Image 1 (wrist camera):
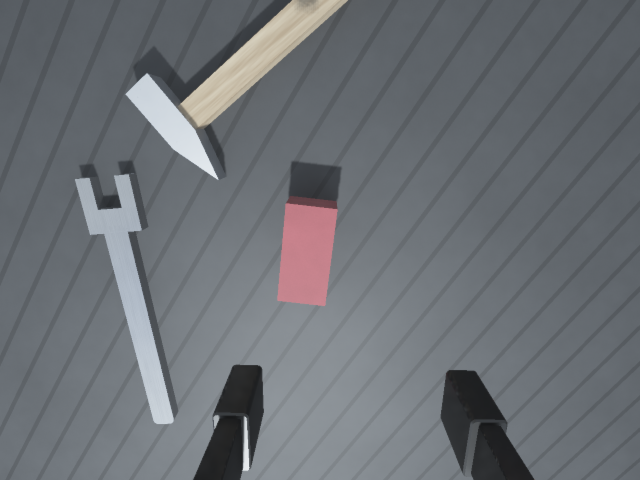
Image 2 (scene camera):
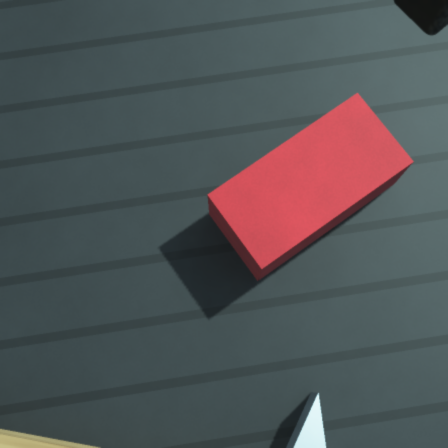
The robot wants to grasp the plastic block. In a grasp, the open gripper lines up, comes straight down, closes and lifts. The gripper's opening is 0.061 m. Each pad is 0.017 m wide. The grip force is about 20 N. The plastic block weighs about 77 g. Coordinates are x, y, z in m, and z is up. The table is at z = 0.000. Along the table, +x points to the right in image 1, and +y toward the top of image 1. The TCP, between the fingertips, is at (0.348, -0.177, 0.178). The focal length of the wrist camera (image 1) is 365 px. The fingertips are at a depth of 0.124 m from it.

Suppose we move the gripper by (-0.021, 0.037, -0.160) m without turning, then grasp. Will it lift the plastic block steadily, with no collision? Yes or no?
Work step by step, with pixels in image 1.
Open fingertips: (269, 199) and (352, 200)
Their height above the table: 0.018 m
Way in: clear.
The fingers overlap it by 0.013 m from their tips.
Width at the pads: 0.036 m
Once gripped, the pads press on it head-on.
Weight: about 77 g
Center of mass: (307, 250), 0.036 m horizontally from the middle of where it's gripped
The pads can hold that.
Answer: Yes

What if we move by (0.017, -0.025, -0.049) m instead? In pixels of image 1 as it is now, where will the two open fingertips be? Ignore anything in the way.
(316, 365) and (441, 368)
